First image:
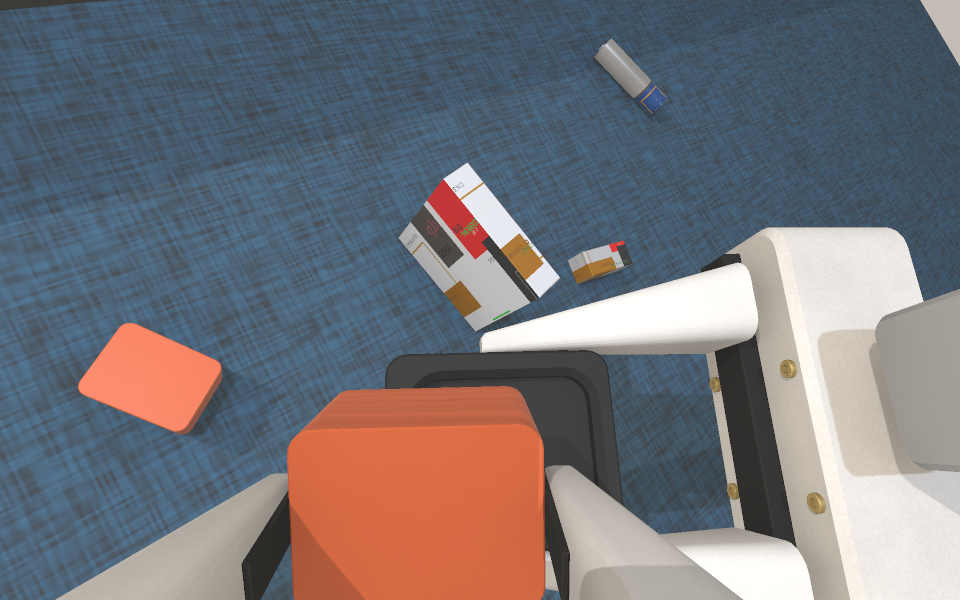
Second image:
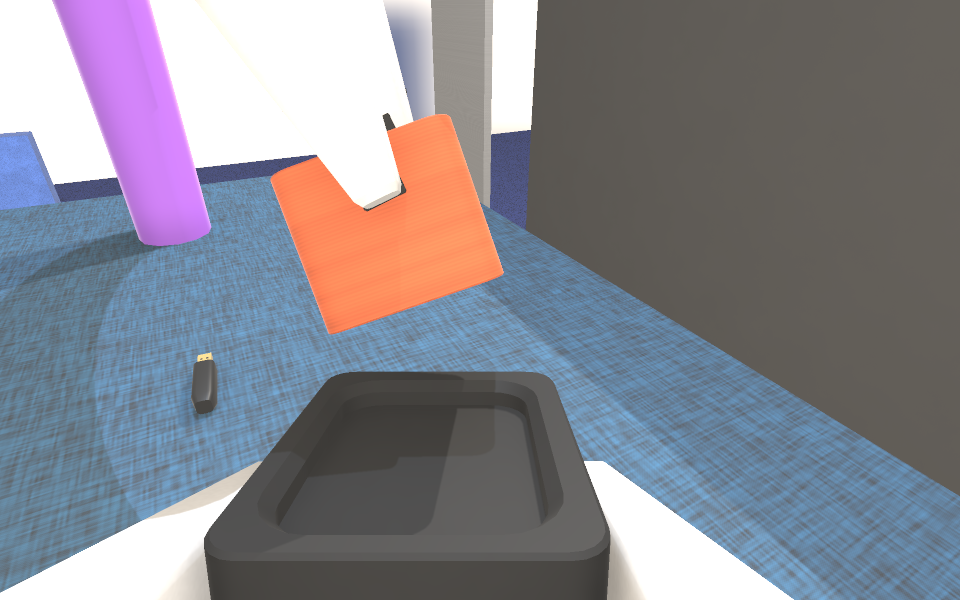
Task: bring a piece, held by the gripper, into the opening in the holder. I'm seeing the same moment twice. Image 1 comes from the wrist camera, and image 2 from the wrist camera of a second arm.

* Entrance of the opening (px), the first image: [508, 449]
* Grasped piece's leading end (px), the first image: [430, 459]
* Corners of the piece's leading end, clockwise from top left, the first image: [330, 390], [524, 385], [526, 527], [336, 533]
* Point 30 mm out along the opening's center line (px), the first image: [535, 449]
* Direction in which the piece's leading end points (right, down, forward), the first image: [-0.02, -0.06, 1.00]
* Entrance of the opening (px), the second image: [425, 435]
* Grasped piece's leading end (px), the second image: [428, 295]
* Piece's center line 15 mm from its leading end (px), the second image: [402, 224]
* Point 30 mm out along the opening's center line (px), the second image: [421, 261]
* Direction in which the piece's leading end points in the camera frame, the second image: [0.33, 0.94, 0.09]
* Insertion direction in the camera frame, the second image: [0.00, 0.98, 0.21]
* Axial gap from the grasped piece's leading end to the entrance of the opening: 20.1 mm
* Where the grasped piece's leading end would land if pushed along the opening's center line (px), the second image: [430, 388]
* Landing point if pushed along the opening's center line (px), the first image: [427, 458]
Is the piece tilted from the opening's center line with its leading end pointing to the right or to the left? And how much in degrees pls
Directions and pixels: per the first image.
Right, 5.5 deg
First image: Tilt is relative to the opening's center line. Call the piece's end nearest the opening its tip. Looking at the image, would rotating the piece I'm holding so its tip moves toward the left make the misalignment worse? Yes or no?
No
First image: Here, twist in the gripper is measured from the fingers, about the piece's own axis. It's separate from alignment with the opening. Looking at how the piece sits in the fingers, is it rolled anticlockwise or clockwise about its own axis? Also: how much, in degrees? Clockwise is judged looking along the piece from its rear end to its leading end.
0.0 deg
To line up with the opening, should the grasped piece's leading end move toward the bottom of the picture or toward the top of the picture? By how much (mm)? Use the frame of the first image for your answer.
Up, 2.1 mm
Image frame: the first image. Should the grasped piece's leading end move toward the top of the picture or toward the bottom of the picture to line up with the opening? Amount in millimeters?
Up, 2.1 mm
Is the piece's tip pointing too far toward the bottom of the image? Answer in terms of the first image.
No
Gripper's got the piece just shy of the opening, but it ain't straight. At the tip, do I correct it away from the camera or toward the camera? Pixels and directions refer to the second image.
Away
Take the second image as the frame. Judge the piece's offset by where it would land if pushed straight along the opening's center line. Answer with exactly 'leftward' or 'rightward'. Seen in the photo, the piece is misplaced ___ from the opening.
rightward
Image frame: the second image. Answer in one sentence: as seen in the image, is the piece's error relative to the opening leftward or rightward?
Its error is rightward.
